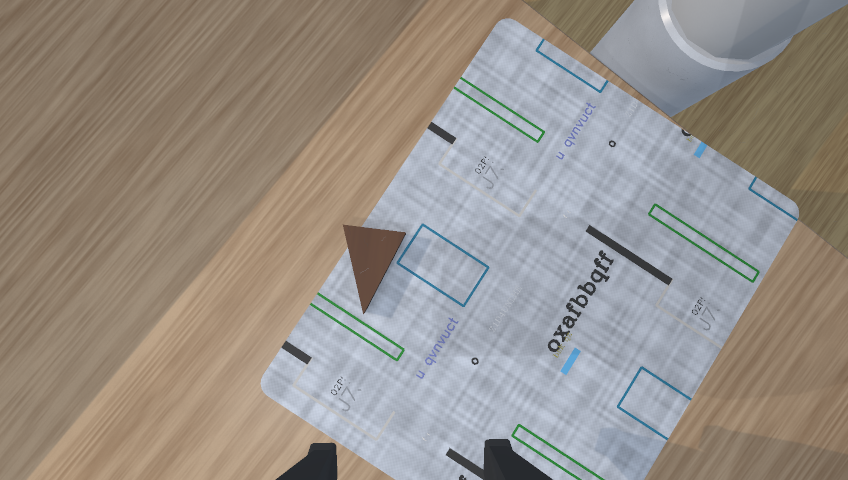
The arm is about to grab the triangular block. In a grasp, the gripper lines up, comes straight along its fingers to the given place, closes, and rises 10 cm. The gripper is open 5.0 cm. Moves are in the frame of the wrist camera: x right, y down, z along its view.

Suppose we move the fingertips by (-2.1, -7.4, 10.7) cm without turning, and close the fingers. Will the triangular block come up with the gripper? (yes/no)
no

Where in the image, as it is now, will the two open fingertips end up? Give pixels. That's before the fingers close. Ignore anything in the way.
(336, 240) and (422, 240)

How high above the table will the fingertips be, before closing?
1.9 cm

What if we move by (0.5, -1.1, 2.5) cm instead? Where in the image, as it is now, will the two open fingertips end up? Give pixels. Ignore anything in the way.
(360, 402) and (487, 400)

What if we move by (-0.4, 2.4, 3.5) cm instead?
(343, 478) and (463, 475)

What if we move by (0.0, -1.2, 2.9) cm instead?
(350, 396) and (474, 394)

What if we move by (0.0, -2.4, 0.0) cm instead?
(337, 390) and (483, 387)

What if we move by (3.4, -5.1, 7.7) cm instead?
(433, 285) and (530, 284)

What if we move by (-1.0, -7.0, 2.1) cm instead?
(323, 253) and (452, 252)
